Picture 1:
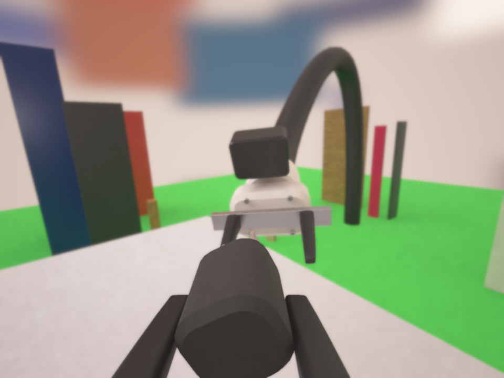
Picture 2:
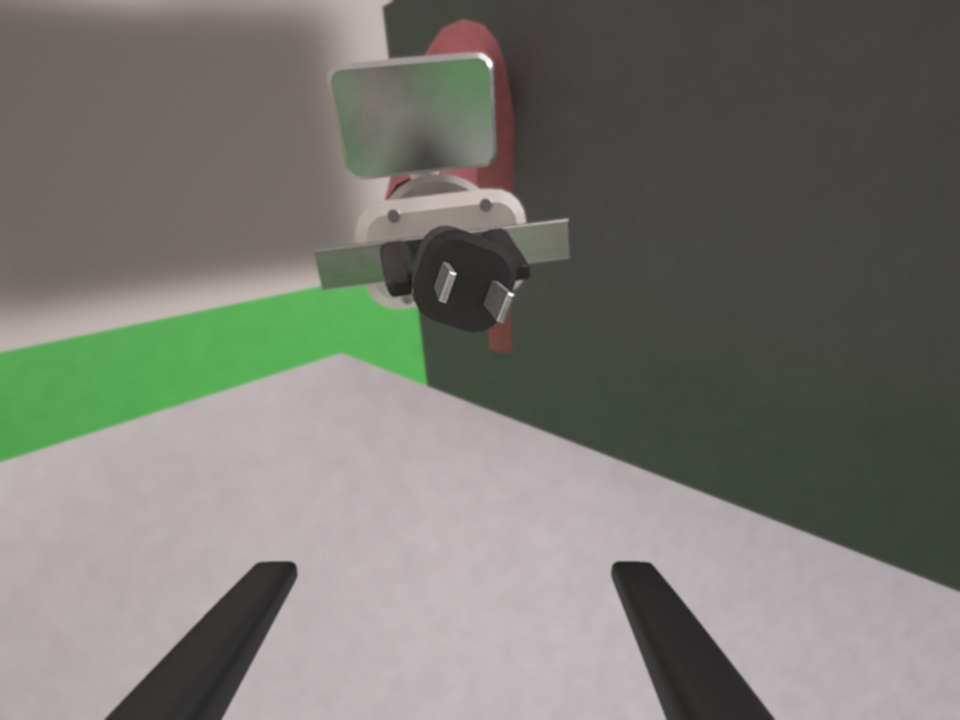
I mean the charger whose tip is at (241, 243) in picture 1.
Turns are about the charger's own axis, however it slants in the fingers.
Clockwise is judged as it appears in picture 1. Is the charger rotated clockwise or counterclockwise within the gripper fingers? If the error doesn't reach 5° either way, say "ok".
Counterclockwise

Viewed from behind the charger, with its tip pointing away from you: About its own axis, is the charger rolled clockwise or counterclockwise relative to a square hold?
Counterclockwise

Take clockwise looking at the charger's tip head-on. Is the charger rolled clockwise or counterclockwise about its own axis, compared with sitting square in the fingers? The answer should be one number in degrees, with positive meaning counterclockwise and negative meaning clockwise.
-27.2
